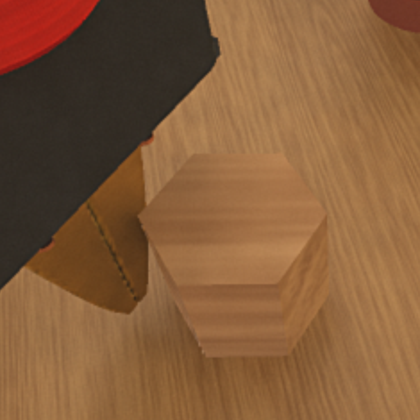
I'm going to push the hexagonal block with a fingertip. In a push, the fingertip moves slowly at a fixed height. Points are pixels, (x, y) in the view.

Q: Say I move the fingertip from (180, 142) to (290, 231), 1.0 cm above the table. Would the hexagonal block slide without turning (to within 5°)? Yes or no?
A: No
